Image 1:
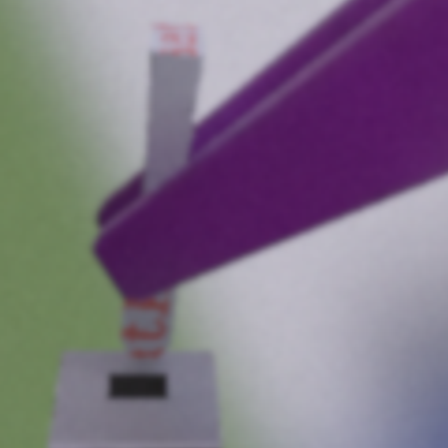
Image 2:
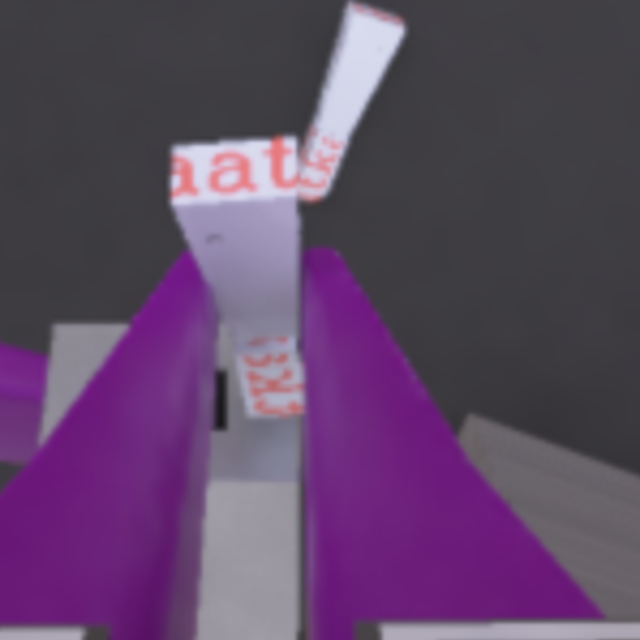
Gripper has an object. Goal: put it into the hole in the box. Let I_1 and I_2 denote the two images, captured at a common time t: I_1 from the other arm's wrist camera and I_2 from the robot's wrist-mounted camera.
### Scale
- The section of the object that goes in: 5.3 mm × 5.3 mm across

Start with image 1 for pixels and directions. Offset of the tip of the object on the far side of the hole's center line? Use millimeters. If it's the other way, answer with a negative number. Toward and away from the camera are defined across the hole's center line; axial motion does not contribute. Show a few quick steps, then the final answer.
Image 1: tip at [143, 351], hole at [138, 386]
Image 2: tip at [281, 400], hole at [193, 400]
Let g be the gap along the axis, d the offset away from image 1's camera, and s the offset to the right in image 1
s ≈ 0.5 mm
In image 1 it looks 3.4 mm out along the axis: 0.92 g + 0.39 d = 3.4
In image 2 it looks 7.7 mm across the axis (right is positive): 1.0 d - 0.06 s = 7.7
Solving: g = 0.4 mm, d = 7.7 mm
Answer: 7.7
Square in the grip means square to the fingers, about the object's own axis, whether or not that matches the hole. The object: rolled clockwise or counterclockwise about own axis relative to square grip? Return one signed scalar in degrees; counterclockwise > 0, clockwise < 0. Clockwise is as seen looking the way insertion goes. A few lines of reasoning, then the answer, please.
Across its tip, its midline runs from [130, 350] to [156, 353]
Square in the fingers, that would run from [130, 350] to [156, 353]
So it's rolled about 0°
Answer: 0
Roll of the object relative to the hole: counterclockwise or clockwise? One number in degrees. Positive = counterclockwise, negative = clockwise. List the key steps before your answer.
Across its tip, its midline runs from [130, 350] to [156, 353]
Matched to the hole, that would run from [130, 350] to [156, 353]
So it's rolled about 0°
Answer: 0
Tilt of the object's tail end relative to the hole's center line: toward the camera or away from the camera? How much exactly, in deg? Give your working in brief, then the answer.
If it were straight, the object would be seen about 68° from end-on
It's seen about 62° from end-on
Its tail end leans 68 - 62 = 6° toward the camera, so its tip points away from the camera
Answer: Toward, 6°
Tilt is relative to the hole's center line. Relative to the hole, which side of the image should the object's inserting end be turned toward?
Right
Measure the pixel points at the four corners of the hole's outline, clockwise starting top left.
[108, 374], [168, 374], [168, 398], [106, 398]
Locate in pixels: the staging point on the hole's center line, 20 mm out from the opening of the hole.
[137, 189]
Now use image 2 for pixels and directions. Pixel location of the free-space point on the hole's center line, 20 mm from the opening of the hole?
[188, 250]
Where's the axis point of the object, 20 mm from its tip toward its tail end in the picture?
[255, 273]
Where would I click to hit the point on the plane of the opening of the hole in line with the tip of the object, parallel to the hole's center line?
[281, 403]
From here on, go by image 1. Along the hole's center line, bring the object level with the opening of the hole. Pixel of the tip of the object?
[143, 355]
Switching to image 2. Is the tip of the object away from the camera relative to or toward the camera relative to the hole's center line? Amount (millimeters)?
Toward, 0.8 mm
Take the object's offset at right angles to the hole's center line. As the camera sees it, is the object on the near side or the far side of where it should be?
the near side
